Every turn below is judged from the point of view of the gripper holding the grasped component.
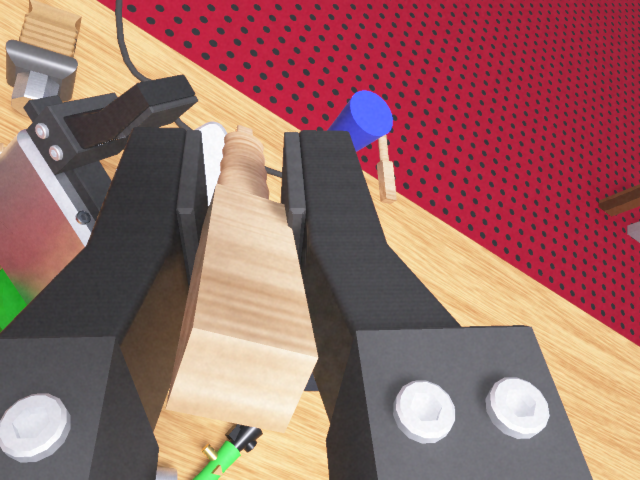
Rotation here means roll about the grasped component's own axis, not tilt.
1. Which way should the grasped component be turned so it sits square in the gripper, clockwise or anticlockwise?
Anticlockwise
